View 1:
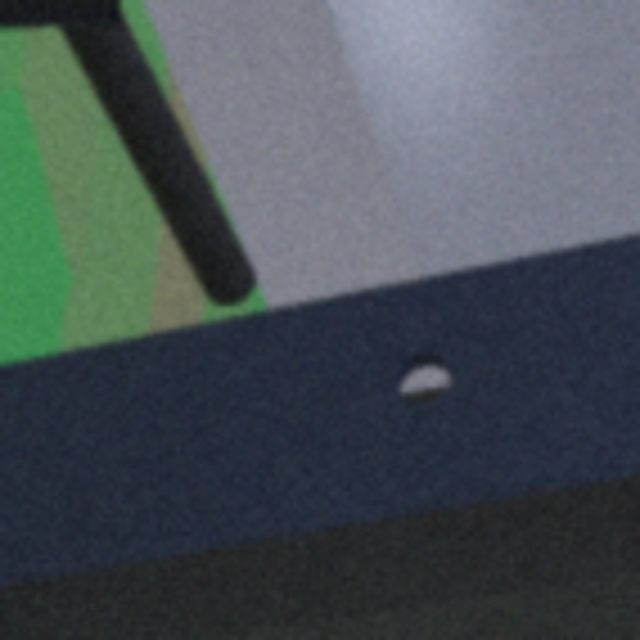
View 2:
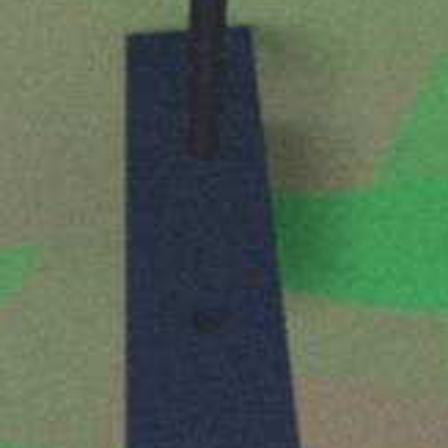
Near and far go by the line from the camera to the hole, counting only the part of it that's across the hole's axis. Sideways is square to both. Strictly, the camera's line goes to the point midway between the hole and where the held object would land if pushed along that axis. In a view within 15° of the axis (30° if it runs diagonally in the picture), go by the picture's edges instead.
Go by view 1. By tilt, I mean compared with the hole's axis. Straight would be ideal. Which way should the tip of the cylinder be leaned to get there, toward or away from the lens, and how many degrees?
Away from the lens, 5°

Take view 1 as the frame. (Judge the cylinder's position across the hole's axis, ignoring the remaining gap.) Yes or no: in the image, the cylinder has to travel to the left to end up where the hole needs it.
No

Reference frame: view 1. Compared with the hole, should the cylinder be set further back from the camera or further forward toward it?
Further forward
